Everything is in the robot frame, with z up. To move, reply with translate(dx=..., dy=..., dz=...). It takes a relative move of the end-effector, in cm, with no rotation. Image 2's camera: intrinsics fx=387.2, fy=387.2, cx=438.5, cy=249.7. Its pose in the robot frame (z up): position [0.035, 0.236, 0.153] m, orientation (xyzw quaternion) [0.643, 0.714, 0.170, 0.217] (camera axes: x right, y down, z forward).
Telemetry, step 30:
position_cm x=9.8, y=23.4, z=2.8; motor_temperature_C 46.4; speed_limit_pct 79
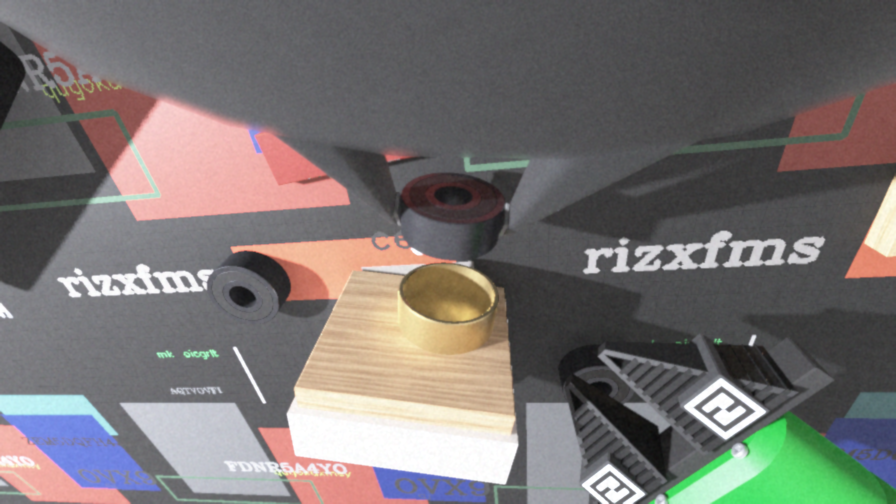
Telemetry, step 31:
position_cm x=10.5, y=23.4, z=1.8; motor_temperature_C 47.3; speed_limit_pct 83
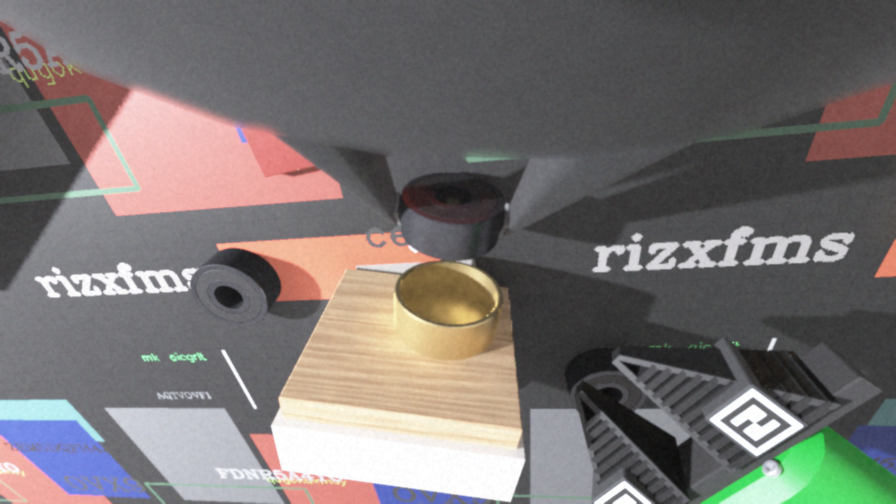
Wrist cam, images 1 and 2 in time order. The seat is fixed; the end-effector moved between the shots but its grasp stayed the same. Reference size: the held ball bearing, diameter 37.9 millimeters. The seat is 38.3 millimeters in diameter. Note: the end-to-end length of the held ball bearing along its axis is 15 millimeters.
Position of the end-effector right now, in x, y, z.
x=10.5, y=23.4, z=1.8
